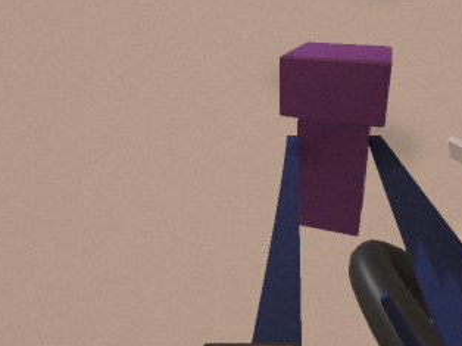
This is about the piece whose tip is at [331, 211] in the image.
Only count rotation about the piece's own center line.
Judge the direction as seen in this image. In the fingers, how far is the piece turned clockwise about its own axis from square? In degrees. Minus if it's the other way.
16
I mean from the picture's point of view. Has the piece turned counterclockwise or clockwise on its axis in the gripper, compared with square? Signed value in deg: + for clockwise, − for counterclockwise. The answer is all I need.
16
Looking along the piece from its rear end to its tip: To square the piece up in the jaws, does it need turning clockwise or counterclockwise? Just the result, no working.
counterclockwise
